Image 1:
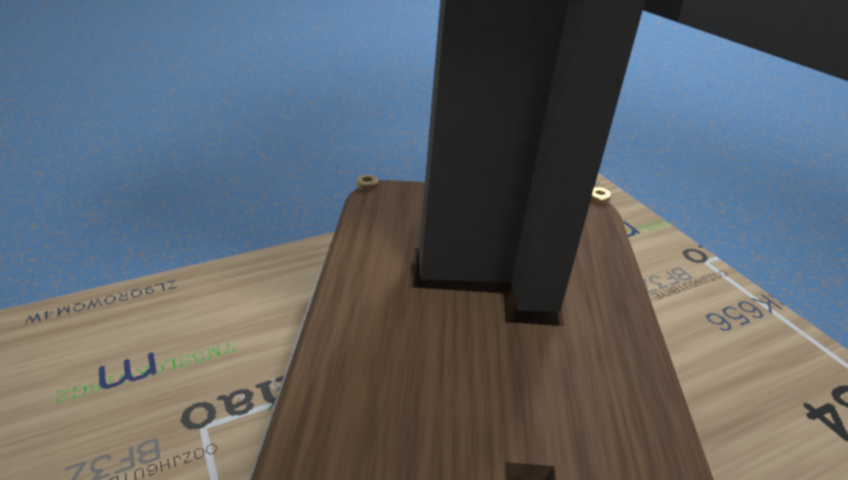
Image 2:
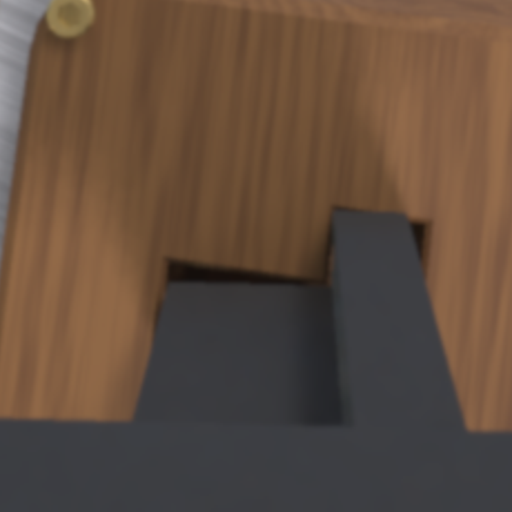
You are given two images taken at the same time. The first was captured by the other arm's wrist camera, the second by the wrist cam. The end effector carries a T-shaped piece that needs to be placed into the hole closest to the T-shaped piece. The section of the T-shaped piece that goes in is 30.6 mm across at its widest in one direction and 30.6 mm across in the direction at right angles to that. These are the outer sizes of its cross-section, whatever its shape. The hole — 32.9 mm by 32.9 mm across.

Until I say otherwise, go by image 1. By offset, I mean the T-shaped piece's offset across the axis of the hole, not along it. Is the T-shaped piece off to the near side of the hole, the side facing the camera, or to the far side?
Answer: far
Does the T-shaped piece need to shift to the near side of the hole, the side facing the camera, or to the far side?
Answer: near
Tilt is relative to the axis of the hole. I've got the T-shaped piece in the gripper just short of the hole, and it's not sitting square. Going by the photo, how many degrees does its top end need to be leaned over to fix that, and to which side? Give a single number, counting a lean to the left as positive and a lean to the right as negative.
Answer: 3°
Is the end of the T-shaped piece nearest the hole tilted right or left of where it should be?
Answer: left
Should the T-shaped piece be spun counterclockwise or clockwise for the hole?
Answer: Clockwise
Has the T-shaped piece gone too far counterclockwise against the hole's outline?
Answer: Yes
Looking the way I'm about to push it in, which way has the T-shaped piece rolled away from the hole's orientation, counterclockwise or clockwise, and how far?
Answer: Counterclockwise, 6°.
